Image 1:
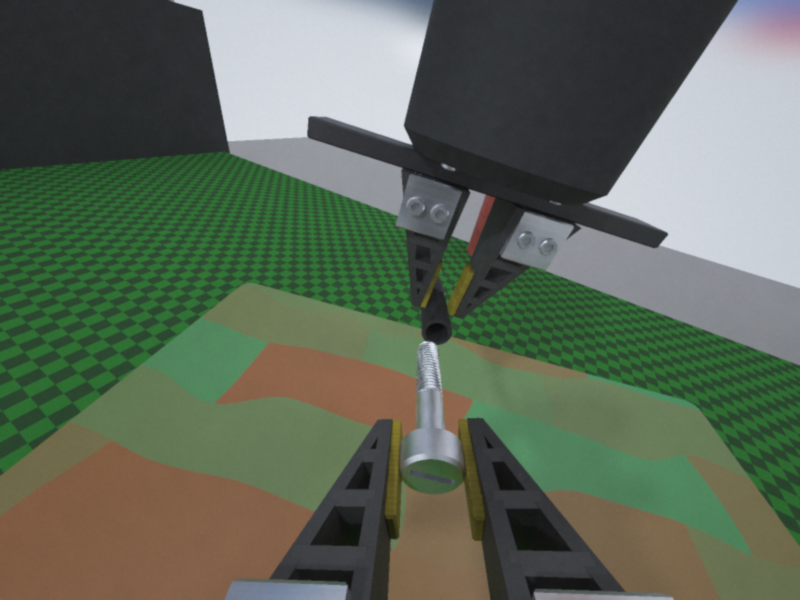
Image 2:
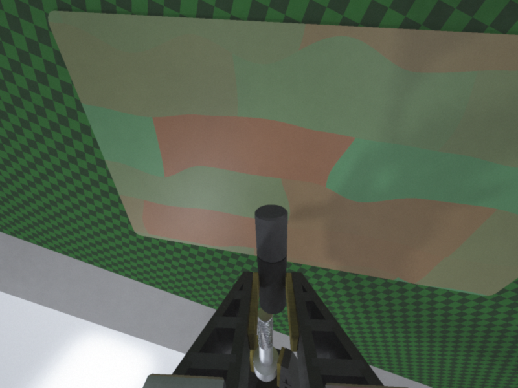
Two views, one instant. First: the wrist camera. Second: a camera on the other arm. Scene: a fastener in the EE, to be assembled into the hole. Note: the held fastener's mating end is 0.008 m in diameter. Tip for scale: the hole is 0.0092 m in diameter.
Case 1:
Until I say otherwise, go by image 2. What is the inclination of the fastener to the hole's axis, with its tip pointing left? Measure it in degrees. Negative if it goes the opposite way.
-1
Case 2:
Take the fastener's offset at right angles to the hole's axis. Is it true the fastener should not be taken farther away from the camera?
Yes
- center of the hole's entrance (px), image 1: [436, 332]
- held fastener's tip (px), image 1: [427, 349]
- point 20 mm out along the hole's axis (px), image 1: [440, 365]
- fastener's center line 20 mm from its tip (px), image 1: [429, 390]
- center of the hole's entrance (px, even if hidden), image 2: [272, 301]
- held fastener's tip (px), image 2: [265, 314]
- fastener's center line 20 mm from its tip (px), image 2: [265, 338]
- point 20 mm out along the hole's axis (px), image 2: [273, 329]
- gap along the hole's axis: 10.9 mm
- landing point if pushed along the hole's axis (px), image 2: [264, 298]
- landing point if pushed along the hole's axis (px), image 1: [426, 332]
